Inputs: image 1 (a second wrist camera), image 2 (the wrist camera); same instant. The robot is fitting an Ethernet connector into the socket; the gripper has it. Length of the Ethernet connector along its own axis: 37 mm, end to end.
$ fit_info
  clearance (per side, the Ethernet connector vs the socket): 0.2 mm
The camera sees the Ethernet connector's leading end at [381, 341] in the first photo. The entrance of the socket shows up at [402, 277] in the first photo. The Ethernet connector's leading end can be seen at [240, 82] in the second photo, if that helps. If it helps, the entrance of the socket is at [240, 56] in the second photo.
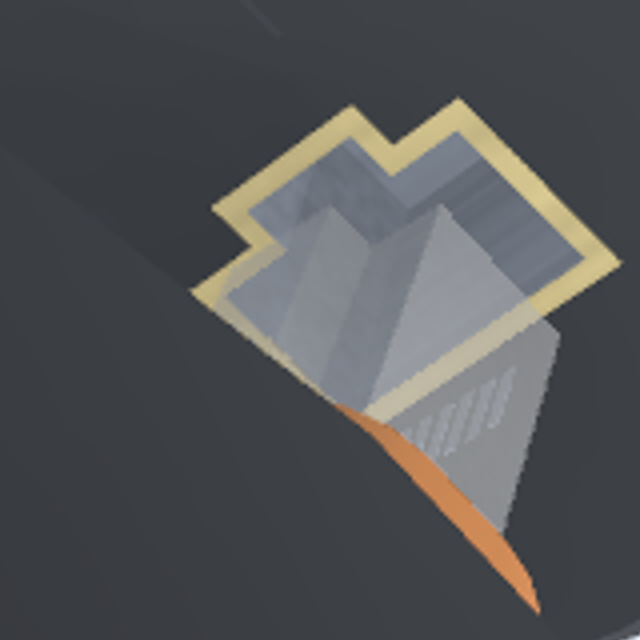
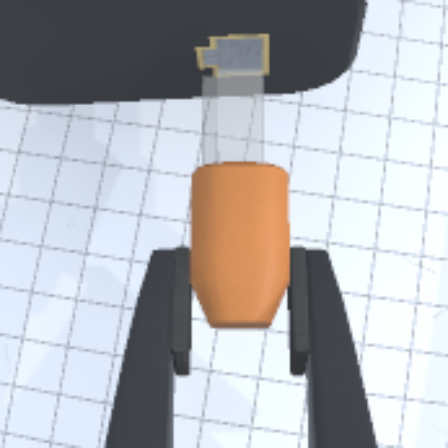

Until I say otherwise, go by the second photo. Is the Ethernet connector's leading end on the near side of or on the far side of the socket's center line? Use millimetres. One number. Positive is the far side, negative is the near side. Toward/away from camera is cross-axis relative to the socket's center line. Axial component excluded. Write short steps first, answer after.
The second photo: tip at [240, 82], socket at [240, 56]
The first photo: tip at [381, 341], socket at [402, 277]
Let g be the gap along the axis, d the offset away from the second photo's camera, and s the offset to the right in the second photo
s ≈ -0.1 mm
In the second photo it looks 3.9 mm out along the axis: 0.9 g + 0.45 d = 3.9
In the first photo it looks -0.1 mm across the axis (right is positive): -0.58 d + 0.82 s = -0.1
Solving: g = 4.3 mm, d = 0.0 mm
Answer: 0.0
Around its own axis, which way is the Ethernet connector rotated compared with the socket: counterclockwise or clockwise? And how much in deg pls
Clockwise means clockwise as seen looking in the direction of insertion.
2 degrees clockwise
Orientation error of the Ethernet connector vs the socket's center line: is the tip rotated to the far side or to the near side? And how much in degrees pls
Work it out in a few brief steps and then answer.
Tip at [240, 82]
30 mm back along its center line: [239, 278]
If it were straight, that would be at [247, 277]
The difference has a component of 1.5 px to the far side
At about 1.47 px/mm, that's 1.5 / 1.47 = 1.0 mm
Its tail end leans asin(1.0 / 30) = 2° that way, so its tip points to the near side
Answer: 2 degrees to the near side
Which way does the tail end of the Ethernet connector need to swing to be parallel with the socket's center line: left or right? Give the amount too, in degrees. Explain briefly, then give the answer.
Tip at [240, 82]
30 mm back along its center line: [239, 278]
If it were straight, that would be at [247, 277]
The difference has a component of 7.2 px left
At about 7.03 px/mm, that's 7.2 / 7.03 = 1.0 mm
Its tail end leans asin(1.0 / 30) = 2° that way, so its tip points right
Answer: 2 degrees right
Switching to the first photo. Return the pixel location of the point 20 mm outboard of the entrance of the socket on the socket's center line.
[311, 610]
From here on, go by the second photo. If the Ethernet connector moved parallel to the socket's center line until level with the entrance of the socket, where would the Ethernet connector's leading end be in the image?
[239, 56]
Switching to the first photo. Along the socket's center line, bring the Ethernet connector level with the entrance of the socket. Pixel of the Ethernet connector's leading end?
[399, 275]
